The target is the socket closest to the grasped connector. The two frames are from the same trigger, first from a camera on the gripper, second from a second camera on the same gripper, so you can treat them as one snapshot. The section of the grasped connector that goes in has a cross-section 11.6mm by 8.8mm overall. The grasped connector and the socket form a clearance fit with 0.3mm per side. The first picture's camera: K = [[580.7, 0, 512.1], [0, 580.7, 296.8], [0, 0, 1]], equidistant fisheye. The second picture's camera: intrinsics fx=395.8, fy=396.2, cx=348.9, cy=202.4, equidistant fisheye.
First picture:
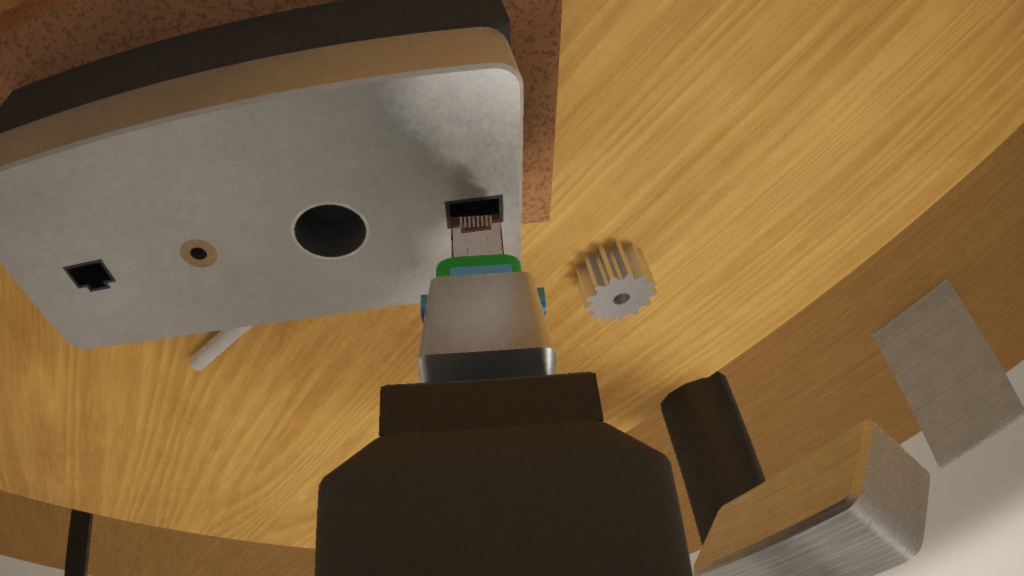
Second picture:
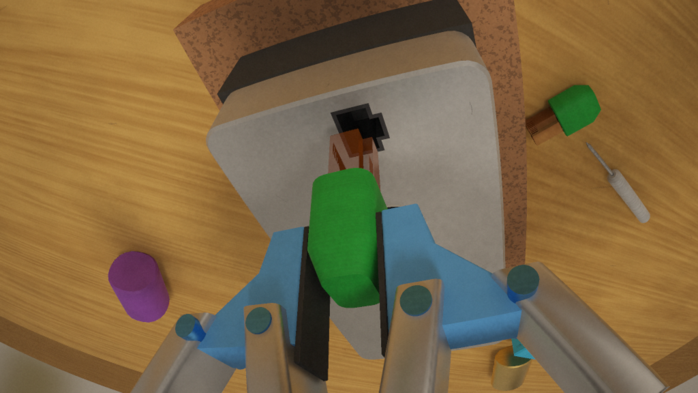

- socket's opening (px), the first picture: [474, 211]
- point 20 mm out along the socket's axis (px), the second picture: [354, 188]
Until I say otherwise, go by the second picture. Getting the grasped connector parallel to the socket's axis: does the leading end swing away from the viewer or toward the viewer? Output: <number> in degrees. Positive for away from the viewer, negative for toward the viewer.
+5
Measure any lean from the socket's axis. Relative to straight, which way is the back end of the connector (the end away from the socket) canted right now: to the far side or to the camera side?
Far side
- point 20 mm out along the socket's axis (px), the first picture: [486, 271]
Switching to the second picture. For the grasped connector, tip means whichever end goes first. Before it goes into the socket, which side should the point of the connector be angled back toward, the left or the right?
It should be angled back toward the right.
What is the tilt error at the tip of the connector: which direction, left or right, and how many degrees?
Left, 3°
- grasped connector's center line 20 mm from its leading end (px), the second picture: [352, 218]
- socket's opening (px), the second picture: [358, 131]
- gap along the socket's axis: 6.1 mm
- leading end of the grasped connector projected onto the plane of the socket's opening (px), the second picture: [353, 134]
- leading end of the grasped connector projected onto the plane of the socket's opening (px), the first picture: [472, 207]
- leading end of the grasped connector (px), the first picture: [476, 224]
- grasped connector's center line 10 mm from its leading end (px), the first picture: [477, 255]
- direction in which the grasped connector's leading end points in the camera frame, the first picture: [-0.08, -0.79, 0.60]
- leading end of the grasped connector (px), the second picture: [352, 149]
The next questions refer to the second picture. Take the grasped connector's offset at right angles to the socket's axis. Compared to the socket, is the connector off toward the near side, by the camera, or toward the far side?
Toward the far side, 0.9 mm.
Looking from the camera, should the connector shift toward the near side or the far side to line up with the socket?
Near side
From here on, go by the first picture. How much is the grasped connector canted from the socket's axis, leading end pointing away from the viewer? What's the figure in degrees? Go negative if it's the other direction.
-1
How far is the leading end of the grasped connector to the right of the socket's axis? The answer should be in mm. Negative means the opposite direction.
-0.3
